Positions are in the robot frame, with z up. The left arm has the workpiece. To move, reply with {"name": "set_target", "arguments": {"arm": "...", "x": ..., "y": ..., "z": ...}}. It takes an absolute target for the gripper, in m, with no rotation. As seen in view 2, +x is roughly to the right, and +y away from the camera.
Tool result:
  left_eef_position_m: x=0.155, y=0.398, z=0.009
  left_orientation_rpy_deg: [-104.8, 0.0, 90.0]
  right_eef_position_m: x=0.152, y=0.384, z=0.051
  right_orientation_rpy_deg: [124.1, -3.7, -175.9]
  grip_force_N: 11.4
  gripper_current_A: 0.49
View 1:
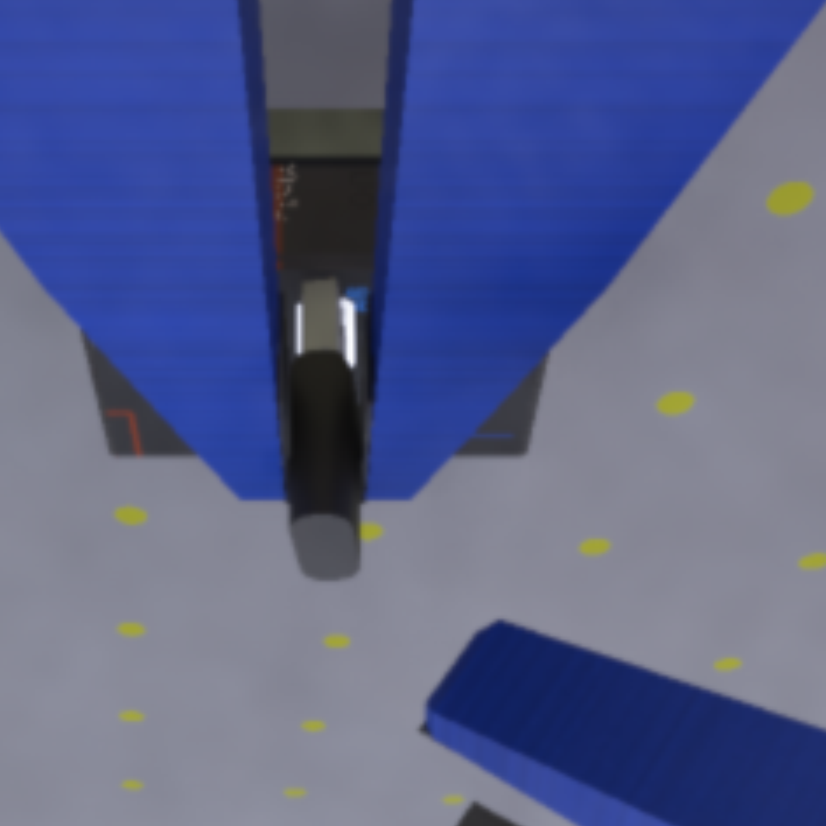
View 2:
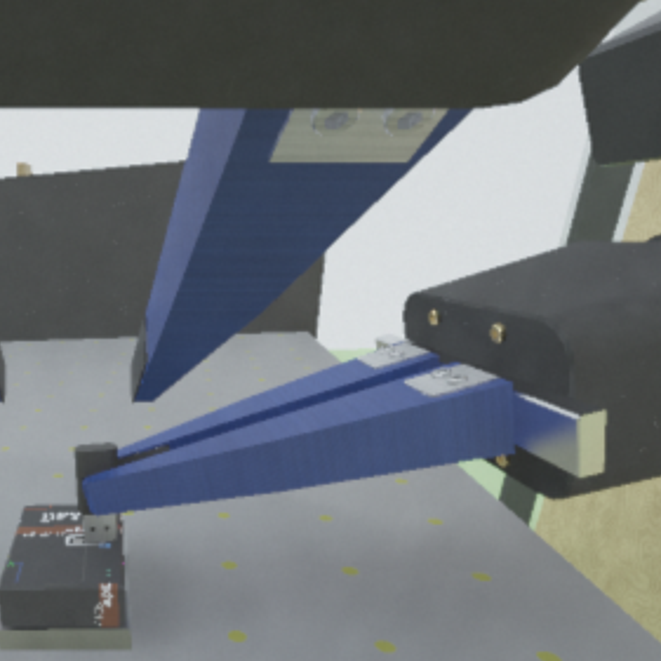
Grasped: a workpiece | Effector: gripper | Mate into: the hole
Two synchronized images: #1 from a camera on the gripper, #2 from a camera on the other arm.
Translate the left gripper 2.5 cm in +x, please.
{"name": "set_target", "arguments": {"arm": "left", "x": 0.180, "y": 0.398, "z": 0.009}}
